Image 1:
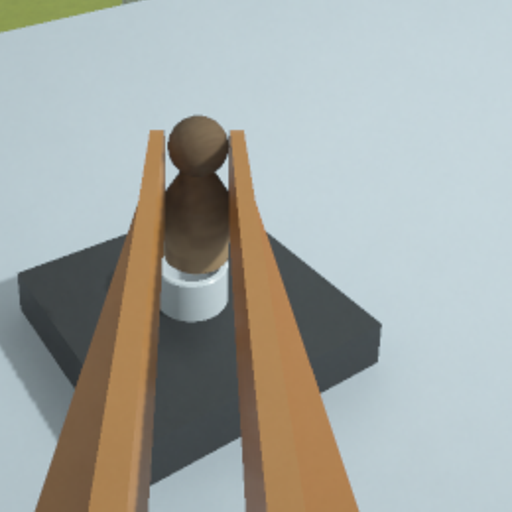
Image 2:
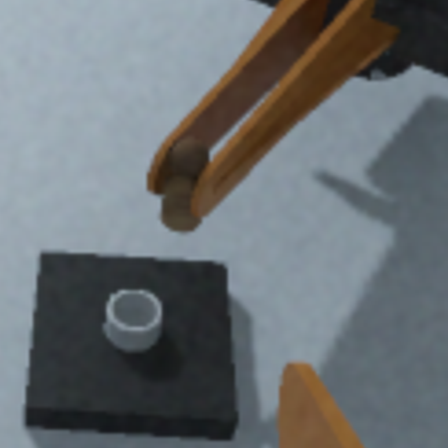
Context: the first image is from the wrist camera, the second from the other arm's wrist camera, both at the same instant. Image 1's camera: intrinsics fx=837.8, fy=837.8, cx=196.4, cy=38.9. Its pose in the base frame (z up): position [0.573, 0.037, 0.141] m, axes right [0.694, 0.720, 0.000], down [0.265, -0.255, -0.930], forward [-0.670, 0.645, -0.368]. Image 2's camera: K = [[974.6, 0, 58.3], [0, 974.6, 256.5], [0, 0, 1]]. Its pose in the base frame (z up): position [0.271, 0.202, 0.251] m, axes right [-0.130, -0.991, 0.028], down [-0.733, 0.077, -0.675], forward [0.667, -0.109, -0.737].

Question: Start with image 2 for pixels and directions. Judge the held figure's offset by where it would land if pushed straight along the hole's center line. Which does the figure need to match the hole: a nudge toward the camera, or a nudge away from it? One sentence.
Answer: It needs a nudge toward the camera.

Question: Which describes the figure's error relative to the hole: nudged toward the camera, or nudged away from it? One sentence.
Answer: It's nudged away from the camera.

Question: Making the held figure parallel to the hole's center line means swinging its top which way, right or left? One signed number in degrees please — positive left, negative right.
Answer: -0.9

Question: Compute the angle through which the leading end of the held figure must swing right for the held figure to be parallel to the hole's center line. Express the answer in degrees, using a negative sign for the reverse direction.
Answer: -0.9

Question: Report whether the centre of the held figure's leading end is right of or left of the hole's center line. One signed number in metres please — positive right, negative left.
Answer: 0.0096

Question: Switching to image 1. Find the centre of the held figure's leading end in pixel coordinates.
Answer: (196, 255)

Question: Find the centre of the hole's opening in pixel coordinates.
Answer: (191, 262)

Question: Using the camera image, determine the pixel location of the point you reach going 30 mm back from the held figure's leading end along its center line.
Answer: (198, 119)

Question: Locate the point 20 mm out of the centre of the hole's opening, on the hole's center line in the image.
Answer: (191, 188)

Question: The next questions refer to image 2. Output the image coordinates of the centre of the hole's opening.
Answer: (134, 309)

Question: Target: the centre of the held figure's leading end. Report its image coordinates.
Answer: (180, 218)

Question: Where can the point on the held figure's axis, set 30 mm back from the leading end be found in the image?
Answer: (192, 143)

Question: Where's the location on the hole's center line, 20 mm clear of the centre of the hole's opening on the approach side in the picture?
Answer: (140, 265)

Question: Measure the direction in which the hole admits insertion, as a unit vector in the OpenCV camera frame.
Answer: [-0.03, 0.68, 0.74]

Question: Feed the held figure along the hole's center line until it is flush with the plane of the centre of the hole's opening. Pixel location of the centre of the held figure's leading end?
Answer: (173, 261)

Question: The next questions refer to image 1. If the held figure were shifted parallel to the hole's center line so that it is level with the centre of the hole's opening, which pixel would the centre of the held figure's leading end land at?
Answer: (196, 334)

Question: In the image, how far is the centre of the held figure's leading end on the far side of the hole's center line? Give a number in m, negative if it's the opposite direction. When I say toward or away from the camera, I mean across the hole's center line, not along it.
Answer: -0.0241

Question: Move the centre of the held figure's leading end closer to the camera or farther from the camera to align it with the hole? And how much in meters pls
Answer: Farther, 0.0241 m
